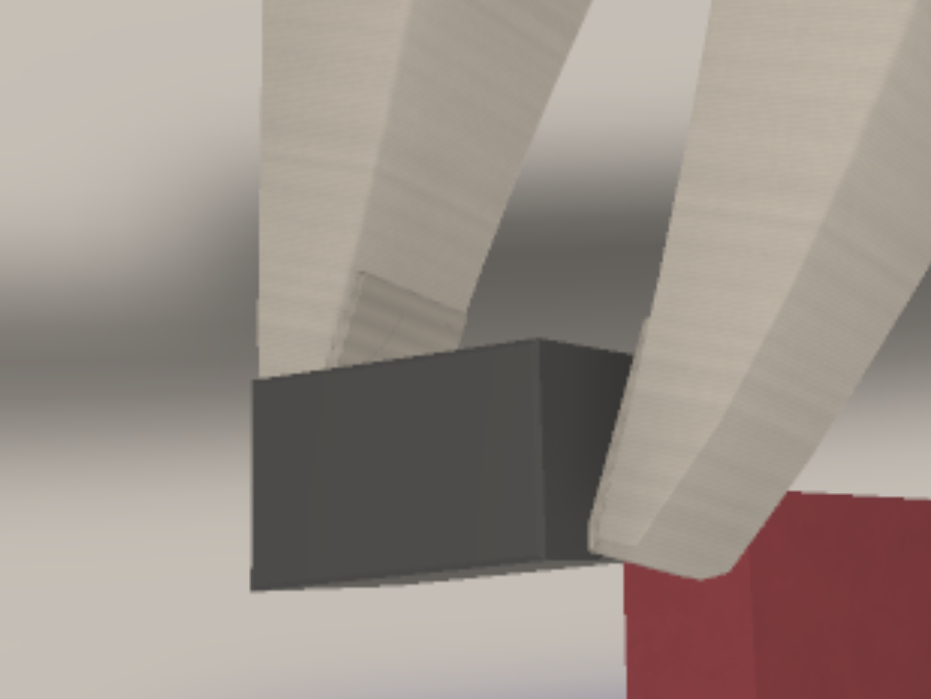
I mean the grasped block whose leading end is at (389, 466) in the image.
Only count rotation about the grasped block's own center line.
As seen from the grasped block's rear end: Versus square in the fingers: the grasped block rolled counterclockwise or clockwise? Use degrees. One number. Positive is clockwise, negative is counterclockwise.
15.6
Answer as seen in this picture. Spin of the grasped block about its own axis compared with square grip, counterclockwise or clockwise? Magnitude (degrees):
Counterclockwise, 15.6°
